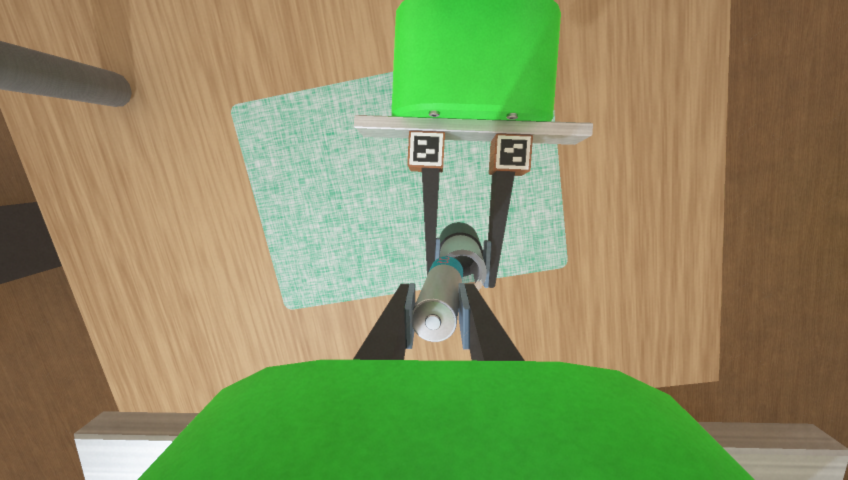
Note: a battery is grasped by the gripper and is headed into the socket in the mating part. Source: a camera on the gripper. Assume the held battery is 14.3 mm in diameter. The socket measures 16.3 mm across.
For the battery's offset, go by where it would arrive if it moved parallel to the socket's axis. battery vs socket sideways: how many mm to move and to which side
6.8 mm, right
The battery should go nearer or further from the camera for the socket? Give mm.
Further, 4.3 mm.
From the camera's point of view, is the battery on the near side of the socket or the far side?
The near side.
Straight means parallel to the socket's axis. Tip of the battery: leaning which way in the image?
Right
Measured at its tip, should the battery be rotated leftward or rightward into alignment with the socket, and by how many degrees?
Leftward, 4.3°
